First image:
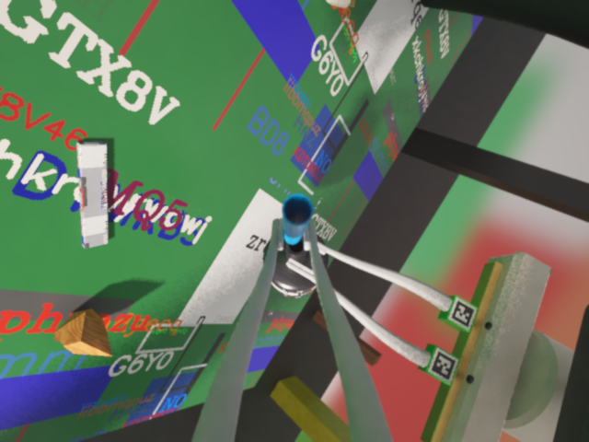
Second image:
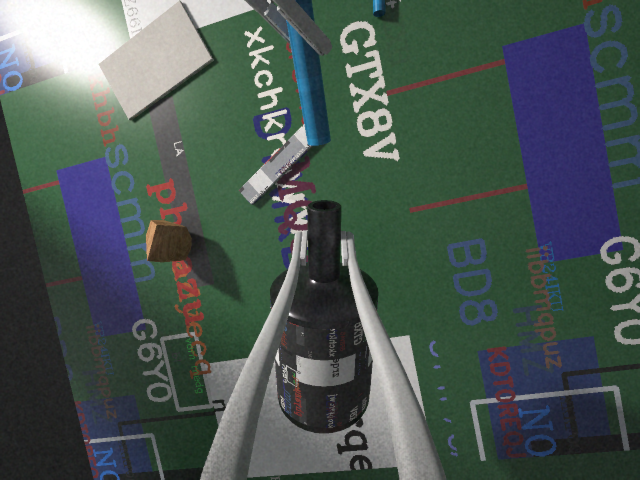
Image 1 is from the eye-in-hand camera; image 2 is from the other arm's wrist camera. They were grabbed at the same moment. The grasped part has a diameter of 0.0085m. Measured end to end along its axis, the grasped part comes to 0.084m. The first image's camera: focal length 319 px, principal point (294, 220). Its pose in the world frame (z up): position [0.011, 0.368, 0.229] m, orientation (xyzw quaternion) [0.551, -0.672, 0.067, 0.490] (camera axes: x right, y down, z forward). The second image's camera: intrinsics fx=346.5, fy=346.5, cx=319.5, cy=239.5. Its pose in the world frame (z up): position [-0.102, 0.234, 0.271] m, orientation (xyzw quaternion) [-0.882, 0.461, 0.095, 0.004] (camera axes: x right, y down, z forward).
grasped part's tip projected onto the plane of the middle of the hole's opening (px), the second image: (319, 203)
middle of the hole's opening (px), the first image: (296, 245)
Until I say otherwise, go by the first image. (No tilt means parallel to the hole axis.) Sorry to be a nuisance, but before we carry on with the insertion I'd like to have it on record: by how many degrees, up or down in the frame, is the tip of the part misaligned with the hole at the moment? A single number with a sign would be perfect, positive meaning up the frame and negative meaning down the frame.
+10°
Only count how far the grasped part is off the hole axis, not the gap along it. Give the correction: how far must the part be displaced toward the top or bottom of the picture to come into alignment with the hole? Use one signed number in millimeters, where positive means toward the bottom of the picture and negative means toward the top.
-0.9 mm
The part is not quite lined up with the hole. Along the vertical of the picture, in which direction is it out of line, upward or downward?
Downward
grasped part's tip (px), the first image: (292, 236)
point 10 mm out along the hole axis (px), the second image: (324, 180)
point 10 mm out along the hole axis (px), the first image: (296, 241)
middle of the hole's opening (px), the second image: (324, 205)
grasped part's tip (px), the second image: (319, 141)
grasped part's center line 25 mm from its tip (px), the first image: (293, 231)
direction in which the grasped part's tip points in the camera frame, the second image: [0.15, 0.84, 0.52]
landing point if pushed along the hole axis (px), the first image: (292, 246)
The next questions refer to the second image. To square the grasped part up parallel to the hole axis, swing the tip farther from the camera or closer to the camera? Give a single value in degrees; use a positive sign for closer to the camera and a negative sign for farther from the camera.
6
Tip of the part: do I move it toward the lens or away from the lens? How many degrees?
Toward the lens, 6°
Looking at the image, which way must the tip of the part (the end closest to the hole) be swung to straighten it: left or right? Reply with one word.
left
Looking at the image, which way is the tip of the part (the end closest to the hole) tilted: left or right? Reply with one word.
right
